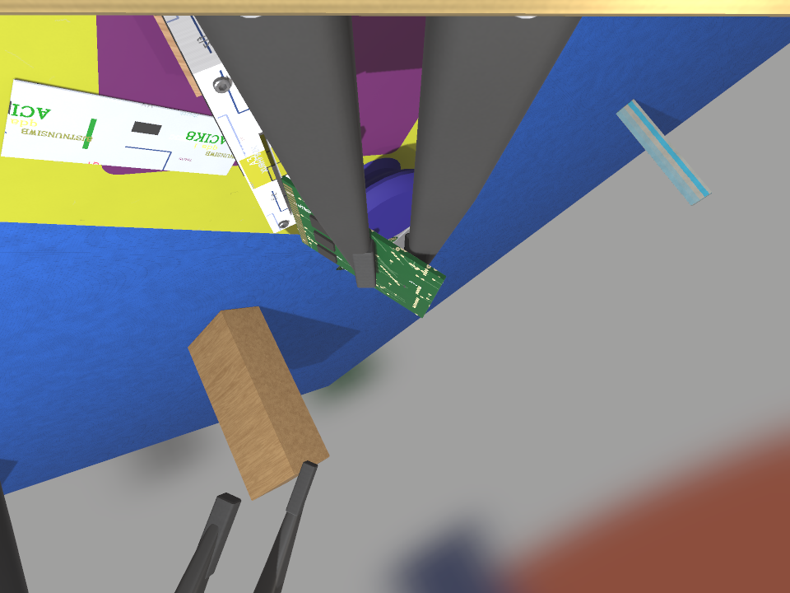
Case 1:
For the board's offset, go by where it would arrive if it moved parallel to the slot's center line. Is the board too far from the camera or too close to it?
Too far from the camera, by 6 mm.
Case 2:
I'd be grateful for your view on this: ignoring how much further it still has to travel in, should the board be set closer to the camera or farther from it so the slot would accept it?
closer
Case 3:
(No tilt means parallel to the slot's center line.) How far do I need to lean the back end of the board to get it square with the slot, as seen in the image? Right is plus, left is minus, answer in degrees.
-29°
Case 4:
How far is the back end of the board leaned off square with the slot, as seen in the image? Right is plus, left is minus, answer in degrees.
29°
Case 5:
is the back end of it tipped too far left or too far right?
right
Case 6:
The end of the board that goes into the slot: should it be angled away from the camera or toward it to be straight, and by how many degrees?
Away from the camera, 6°
